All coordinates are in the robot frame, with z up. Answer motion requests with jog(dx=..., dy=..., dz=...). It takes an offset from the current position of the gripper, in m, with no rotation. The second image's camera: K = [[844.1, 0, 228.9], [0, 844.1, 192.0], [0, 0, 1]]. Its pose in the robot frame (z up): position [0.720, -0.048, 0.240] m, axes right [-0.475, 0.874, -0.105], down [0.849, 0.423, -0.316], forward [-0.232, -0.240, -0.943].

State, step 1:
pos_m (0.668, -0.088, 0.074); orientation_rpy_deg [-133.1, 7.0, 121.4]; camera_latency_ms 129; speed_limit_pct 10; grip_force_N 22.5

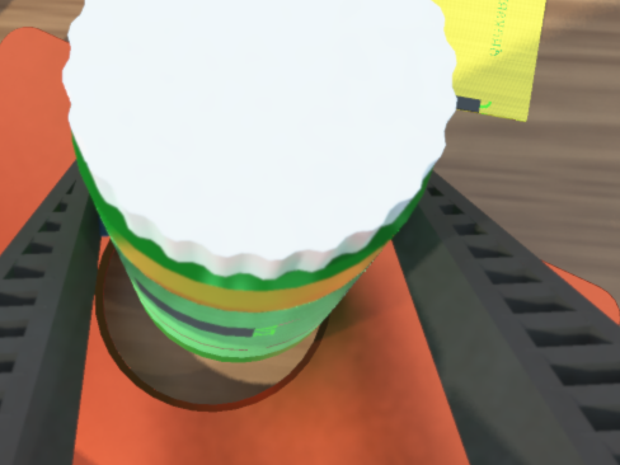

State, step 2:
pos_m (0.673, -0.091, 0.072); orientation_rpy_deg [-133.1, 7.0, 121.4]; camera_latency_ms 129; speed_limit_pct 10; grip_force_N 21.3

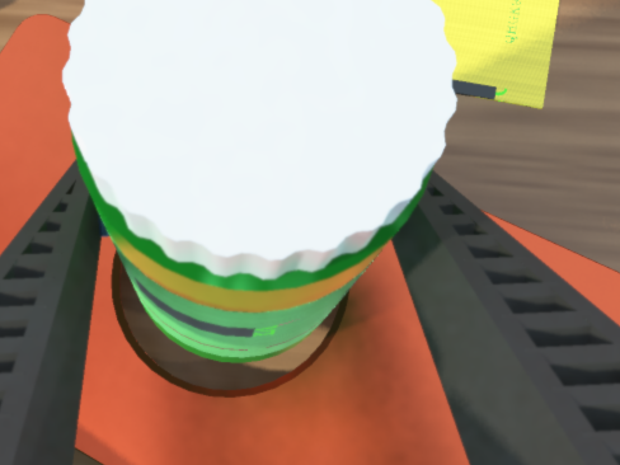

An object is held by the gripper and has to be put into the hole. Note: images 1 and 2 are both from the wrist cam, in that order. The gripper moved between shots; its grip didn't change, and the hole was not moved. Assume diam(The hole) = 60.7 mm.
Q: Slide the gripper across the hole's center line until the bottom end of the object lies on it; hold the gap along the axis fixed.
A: jog(dx=0.003, dy=-0.002, dz=0.000)
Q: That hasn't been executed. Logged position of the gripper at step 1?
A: (0.668, -0.088, 0.074)
